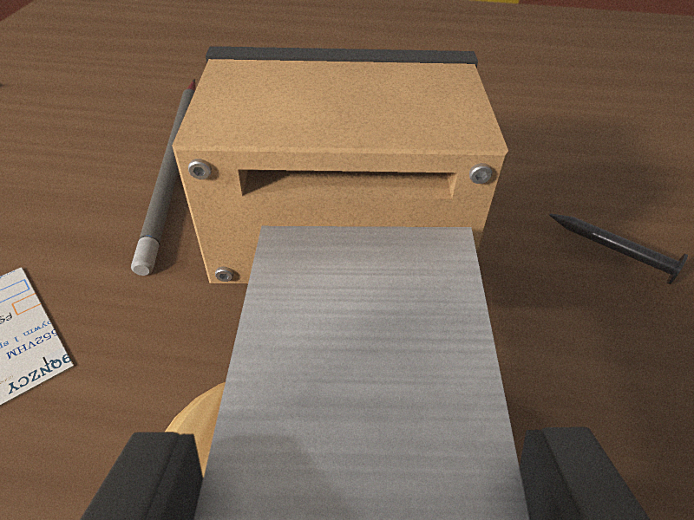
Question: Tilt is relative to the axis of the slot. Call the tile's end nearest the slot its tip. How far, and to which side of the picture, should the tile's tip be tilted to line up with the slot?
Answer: 2° to the left

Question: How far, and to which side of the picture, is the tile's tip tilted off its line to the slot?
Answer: 2° to the right

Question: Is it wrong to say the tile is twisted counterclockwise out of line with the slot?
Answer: No

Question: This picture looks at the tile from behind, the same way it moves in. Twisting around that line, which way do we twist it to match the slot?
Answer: Clockwise.

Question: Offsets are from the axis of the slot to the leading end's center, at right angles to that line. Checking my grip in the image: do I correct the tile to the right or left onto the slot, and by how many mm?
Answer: Left, 4.0 mm

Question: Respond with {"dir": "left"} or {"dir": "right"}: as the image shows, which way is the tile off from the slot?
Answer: {"dir": "right"}

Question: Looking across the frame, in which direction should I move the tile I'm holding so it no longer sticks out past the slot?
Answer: To the left.

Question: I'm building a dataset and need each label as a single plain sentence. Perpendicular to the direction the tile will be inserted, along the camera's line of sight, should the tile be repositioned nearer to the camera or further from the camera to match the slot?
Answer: It should be repositioned nearer to the camera.

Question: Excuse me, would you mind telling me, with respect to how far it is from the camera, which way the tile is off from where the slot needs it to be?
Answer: Too far from the camera

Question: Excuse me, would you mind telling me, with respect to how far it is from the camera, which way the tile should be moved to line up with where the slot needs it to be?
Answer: Nearer the camera
